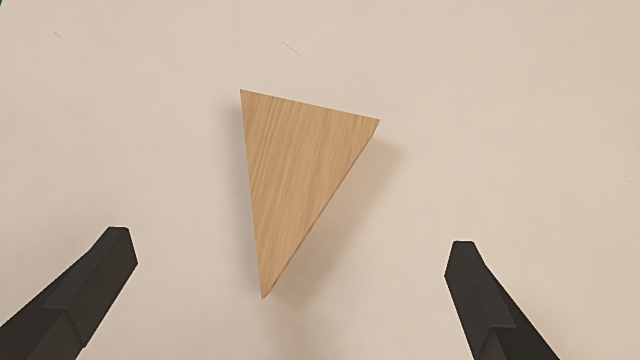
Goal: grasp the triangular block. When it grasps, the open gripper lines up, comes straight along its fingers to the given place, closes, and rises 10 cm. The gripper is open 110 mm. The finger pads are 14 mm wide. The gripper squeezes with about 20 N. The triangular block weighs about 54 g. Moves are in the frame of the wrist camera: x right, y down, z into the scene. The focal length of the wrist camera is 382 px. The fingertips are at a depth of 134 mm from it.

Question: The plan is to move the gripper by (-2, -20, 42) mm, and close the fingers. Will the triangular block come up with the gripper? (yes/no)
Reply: no
